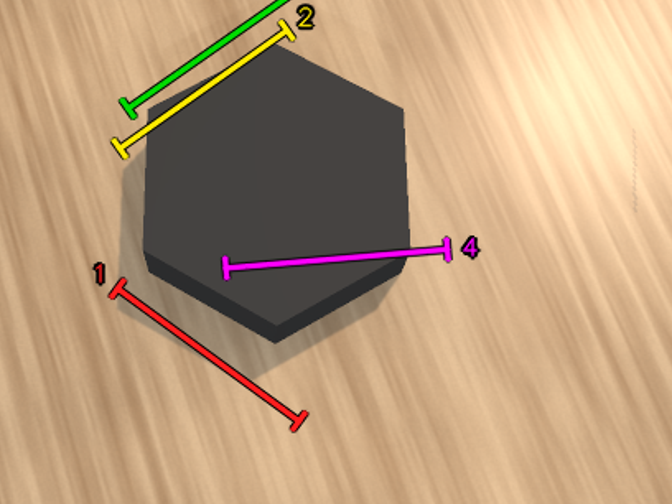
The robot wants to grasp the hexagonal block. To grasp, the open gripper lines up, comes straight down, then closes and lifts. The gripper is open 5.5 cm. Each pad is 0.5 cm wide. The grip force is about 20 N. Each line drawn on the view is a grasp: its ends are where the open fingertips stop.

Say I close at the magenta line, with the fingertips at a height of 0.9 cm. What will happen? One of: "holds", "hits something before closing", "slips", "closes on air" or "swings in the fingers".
hits something before closing
